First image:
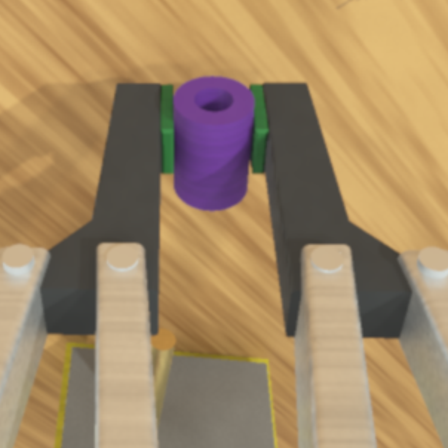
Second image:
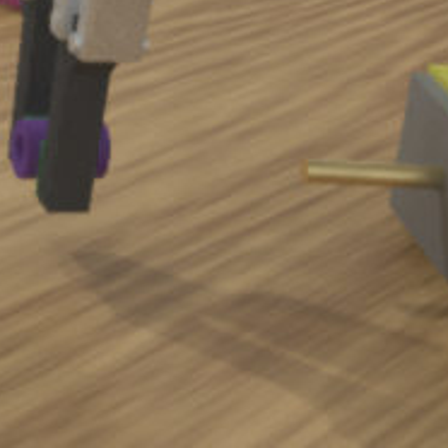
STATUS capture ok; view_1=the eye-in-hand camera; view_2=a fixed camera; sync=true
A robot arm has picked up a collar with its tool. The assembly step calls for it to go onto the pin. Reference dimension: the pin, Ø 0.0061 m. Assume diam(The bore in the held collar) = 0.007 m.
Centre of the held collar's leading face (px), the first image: (210, 185)
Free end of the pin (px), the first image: (162, 339)
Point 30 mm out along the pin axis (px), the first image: (178, 253)
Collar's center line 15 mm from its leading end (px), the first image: (212, 125)
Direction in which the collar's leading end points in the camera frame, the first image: [0.03, 0.78, 0.63]
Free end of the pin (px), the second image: (304, 170)
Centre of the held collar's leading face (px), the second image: (101, 149)
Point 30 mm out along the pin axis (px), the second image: (189, 164)
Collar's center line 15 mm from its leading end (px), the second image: (43, 149)
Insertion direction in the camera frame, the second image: [0.96, 0.09, 0.25]
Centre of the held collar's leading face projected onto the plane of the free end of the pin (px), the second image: (301, 160)
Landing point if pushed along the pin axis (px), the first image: (177, 345)
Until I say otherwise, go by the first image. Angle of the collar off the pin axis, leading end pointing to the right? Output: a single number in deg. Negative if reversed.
7
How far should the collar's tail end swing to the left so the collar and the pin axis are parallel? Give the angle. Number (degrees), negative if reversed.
-7
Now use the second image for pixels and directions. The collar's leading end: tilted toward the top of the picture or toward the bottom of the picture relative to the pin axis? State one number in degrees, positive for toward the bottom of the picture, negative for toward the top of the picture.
-3
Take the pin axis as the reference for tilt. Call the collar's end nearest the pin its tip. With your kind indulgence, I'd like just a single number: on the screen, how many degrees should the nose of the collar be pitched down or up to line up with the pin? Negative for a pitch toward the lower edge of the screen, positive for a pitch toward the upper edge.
-3°
